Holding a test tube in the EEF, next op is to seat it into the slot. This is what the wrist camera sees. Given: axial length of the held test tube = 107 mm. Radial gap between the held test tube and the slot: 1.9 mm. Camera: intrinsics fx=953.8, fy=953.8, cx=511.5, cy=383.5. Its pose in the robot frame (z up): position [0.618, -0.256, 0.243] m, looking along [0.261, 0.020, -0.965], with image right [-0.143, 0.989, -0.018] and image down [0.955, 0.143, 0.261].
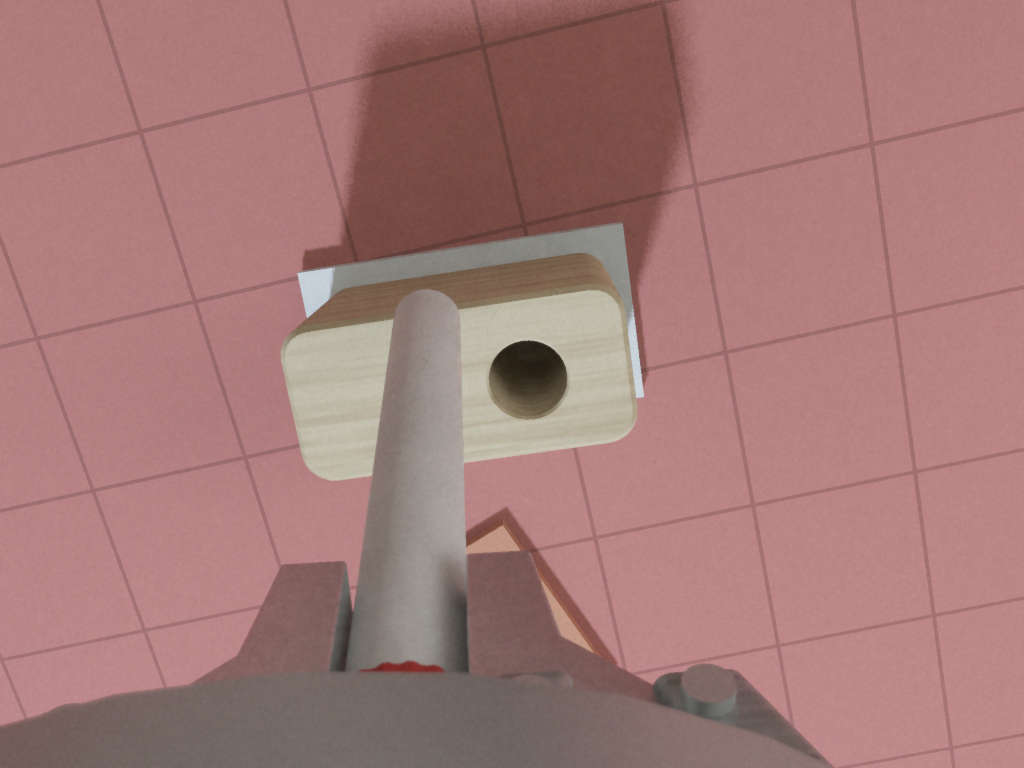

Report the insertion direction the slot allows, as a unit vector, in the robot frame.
[0.00, 0.00, -1.00]

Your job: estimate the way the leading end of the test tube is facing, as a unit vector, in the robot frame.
[-0.18, -0.10, -0.98]

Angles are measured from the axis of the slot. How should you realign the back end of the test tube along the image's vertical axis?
Tilt it up

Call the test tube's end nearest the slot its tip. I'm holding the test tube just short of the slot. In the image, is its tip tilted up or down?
Up

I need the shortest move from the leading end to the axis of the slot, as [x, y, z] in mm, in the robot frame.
[12.3, 21.0, 0.0]

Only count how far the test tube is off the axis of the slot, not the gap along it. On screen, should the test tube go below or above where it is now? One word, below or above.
below

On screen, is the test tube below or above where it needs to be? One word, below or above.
above

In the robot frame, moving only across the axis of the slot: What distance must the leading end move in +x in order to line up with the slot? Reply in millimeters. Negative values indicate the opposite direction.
12.3
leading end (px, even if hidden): (427, 318)
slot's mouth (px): (528, 379)
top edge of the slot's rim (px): (528, 340)
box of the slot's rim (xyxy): [488, 340, 567, 417]
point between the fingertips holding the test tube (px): (410, 606)
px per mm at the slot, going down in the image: 4.7
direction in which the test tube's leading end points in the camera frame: [-0.06, -0.44, 0.89]
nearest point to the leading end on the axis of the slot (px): (527, 396)
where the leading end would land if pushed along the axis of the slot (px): (433, 306)
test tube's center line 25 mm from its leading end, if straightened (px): (411, 348)
